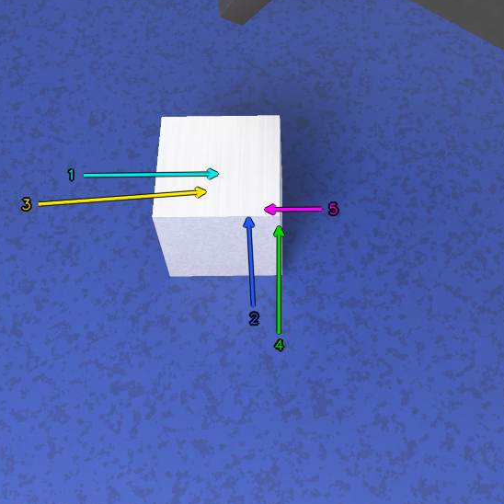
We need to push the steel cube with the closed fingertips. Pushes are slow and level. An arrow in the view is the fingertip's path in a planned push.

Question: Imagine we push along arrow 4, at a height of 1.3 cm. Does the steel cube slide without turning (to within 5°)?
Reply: No

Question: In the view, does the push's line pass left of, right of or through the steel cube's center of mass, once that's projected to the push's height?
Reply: Right of it

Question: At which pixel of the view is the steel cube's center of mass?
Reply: (223, 197)

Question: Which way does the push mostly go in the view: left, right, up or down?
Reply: up

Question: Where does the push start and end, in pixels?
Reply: From (278, 332) to (279, 227)
